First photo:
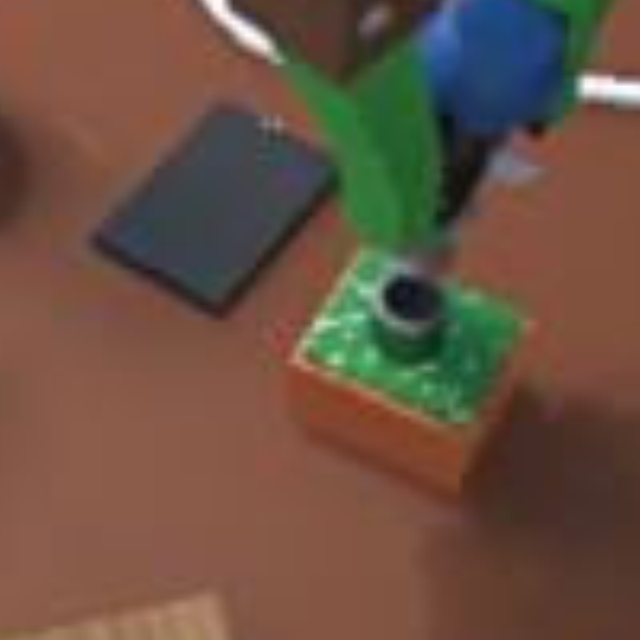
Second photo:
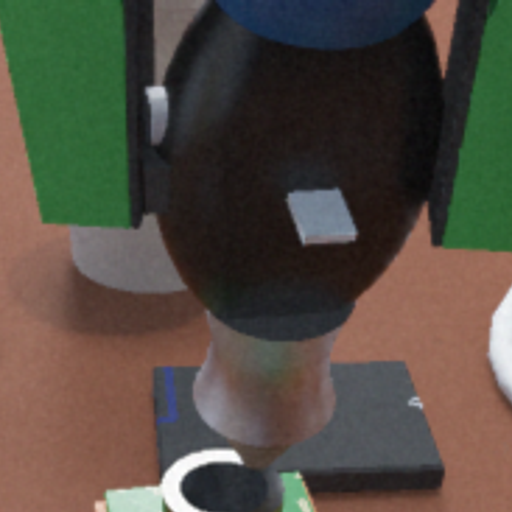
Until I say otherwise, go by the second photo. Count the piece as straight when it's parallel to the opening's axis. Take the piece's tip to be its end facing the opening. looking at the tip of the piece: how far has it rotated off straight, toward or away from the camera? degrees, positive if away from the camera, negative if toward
+9°
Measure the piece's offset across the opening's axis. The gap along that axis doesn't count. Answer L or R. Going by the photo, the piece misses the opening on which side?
R
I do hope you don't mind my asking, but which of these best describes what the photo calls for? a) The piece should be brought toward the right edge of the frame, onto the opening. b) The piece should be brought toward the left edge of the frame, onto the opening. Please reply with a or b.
b
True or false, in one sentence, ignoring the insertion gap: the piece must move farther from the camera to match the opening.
False, it must not move farther from the camera.
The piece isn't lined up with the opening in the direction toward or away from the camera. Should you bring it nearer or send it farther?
Nearer
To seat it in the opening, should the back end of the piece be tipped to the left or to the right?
left
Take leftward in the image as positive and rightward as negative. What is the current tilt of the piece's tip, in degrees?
2°
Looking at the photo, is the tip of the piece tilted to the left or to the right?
To the left.
